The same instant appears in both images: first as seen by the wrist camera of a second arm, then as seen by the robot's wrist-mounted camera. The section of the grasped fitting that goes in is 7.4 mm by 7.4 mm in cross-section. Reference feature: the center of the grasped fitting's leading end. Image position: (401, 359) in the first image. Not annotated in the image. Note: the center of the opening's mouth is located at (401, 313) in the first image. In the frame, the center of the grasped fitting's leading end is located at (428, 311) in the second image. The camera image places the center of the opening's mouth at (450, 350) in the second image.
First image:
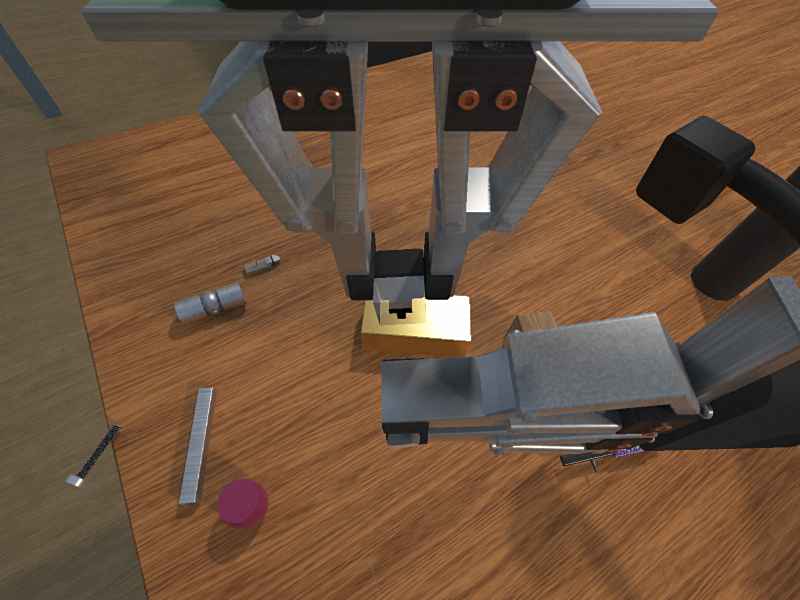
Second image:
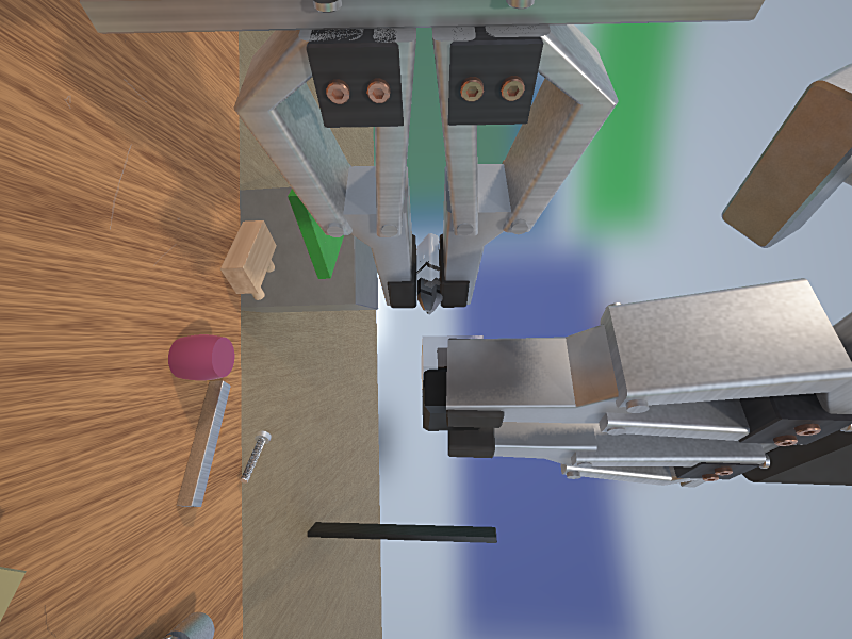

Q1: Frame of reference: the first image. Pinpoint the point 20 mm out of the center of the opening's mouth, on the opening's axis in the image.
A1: (401, 364)
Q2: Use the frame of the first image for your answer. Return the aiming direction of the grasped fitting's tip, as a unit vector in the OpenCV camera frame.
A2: [-0.02, -0.86, 0.51]
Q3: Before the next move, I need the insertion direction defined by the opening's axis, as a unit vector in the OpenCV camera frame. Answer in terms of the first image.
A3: [-0.01, -0.87, 0.48]
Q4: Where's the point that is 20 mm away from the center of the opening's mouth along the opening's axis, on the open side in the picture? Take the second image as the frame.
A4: (446, 299)
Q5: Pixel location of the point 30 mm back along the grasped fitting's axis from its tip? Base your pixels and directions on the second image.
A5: (427, 244)
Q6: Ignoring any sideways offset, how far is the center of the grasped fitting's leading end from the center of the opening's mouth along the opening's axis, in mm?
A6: 15.5 mm
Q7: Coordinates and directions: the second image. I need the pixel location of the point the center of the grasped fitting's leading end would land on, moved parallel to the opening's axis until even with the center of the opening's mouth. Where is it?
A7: (429, 351)
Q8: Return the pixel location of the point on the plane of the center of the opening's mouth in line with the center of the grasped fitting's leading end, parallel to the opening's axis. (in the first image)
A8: (401, 321)
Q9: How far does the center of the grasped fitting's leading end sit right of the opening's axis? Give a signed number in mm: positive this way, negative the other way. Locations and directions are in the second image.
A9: -6.6
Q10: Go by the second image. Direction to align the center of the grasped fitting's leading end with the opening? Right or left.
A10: Right
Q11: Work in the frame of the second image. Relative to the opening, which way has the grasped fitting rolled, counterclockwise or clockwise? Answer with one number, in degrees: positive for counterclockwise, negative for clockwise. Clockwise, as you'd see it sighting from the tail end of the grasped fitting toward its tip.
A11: 29
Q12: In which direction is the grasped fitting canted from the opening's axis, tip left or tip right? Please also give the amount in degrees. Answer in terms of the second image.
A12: Left, 1°
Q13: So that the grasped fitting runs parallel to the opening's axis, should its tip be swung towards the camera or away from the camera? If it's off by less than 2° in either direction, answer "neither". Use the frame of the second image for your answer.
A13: neither
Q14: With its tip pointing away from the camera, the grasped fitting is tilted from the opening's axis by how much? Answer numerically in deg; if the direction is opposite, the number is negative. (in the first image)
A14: 1
